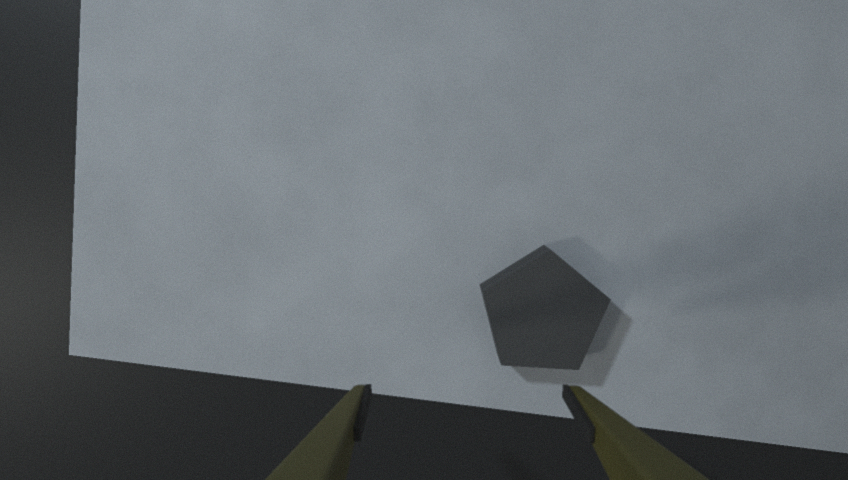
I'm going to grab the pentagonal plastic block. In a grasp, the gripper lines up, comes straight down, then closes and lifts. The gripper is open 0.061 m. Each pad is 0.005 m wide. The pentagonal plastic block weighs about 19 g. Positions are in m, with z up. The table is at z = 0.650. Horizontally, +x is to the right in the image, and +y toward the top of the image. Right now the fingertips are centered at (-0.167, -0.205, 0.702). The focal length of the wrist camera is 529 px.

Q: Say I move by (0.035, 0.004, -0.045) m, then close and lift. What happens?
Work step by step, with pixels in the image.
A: Open fingertips: (469, 332) and (621, 333)
Their height above the table: 0.008 m
Way in: clear.
The fingers overlap it by 0.005 m from their tips.
Width at the pads: 0.039 m
Once gripped, the pads press on it about 20° from head-on.
Weight: about 19 g
Center of mass: (541, 311), 0.009 m horizontally from the middle of where it's gripped
The pads can hold that.
Answer: It's held firmly, and lifts cleanly.
